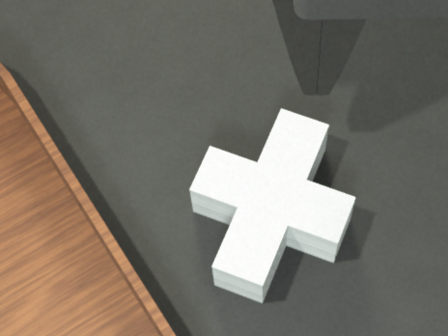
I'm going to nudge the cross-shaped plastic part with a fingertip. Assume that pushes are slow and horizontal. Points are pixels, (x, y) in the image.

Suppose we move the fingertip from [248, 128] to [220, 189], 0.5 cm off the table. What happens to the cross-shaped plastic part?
It slides, and turns counterclockwise by about 15° (seen from above).
